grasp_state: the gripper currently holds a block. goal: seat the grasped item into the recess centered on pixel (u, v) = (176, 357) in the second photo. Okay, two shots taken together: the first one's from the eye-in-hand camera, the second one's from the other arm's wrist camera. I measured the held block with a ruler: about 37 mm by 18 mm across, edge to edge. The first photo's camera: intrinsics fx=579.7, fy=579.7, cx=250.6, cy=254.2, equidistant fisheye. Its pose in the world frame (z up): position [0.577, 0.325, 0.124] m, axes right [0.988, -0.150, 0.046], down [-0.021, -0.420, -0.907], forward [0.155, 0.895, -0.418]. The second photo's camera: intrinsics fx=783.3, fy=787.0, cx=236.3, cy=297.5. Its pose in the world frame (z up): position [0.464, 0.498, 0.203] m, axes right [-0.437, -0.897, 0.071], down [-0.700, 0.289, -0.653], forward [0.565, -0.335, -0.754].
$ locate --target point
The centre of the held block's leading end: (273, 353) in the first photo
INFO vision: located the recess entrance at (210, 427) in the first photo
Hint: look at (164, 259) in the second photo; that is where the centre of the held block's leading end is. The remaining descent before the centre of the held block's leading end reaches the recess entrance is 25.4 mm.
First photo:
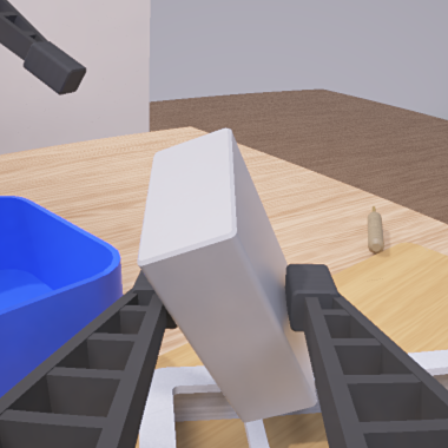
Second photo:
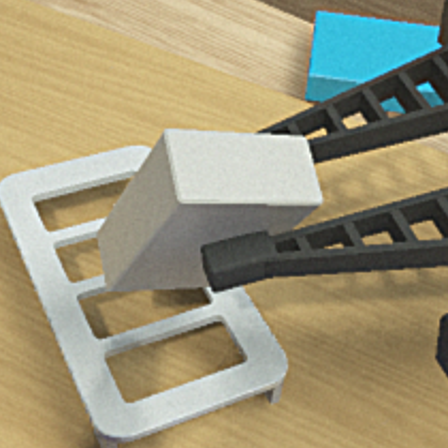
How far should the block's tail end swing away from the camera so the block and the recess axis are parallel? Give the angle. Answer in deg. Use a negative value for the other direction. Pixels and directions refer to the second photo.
+18
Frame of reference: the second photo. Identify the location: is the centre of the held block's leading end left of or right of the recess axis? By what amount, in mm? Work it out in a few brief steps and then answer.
Lower end at (164, 259), recess at (176, 357)
Gap along the axis ≈ 25.4 mm
Pushed straight in, it lands at (164, 317)
Its miss has a component of 12.1 px left
Scale that way ≈ 3.38 px/mm
Offset = 12.1 / 3.38 = 3.6 mm
Answer: left, 3.6 mm
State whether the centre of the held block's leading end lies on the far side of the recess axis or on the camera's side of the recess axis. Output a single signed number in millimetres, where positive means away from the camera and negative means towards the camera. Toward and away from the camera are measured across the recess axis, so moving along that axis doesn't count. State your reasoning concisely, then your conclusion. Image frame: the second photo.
The second photo: lower end at (164, 259), recess at (176, 357)
The first photo: lower end at (273, 353), recess at (210, 427)
Let g be the gap along the axis, d the offset away from the second photo's camera, and s the offset to the right in the second photo
s ≈ -3.6 mm
In the second photo it looks 26.8 mm out along the axis: 0.6 g + 0.8 d + 0.01 s = 26.8
In the first photo it looks 18.2 mm out along the axis: 0.74 g - 0.2 d - 0.64 s = 18.2
Solving: g = 25.4 mm, d = 14.5 mm
Answer: +14.5
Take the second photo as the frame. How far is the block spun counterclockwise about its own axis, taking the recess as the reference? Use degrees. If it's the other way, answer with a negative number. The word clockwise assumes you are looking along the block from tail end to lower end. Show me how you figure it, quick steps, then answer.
Across its lower end, its midline runs from (158, 232) to (170, 287)
Matched to the recess, that would run from (155, 232) to (173, 287)
So it's rolled about 8° clockwise
Answer: -8
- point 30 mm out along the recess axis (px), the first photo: (211, 335)
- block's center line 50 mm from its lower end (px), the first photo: (192, 195)
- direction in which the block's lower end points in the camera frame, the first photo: [0.33, 0.71, 0.62]
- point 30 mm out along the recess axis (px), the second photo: (177, 288)
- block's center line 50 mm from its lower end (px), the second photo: (243, 171)
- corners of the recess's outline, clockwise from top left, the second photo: (101, 352), (221, 313), (250, 361), (125, 405)
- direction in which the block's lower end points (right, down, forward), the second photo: [-0.43, 0.36, 0.83]
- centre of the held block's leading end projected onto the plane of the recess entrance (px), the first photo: (266, 430)
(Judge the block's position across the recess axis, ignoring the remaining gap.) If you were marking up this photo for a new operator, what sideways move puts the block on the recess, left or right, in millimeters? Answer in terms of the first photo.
Left, 15.1 mm
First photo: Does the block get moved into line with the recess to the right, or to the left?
left
